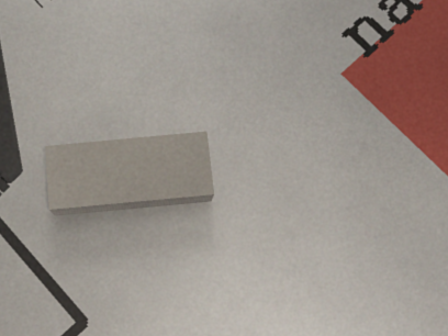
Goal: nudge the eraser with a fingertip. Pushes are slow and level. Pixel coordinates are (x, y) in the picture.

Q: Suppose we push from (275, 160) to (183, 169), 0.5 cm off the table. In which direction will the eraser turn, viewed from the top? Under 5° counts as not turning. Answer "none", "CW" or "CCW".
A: none
